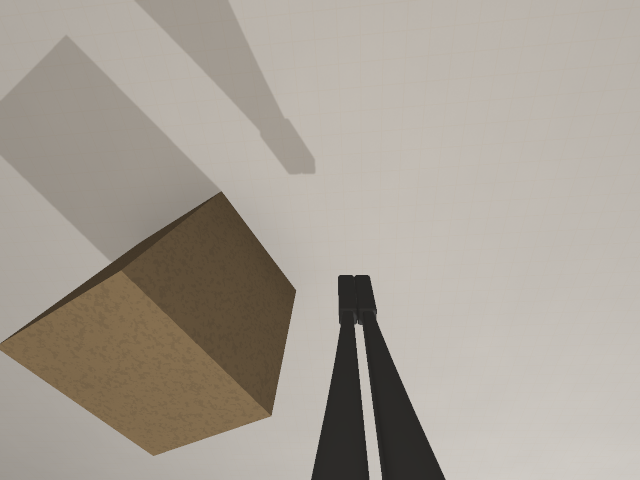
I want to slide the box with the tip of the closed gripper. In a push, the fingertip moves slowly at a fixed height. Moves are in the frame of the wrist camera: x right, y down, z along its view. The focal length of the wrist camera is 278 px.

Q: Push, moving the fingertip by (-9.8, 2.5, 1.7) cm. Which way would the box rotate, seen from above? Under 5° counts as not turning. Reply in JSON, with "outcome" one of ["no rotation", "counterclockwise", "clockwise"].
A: {"outcome": "no rotation"}

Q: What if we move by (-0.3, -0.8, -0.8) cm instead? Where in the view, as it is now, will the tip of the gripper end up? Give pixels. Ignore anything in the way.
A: (349, 267)

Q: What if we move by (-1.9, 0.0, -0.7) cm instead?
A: (314, 284)
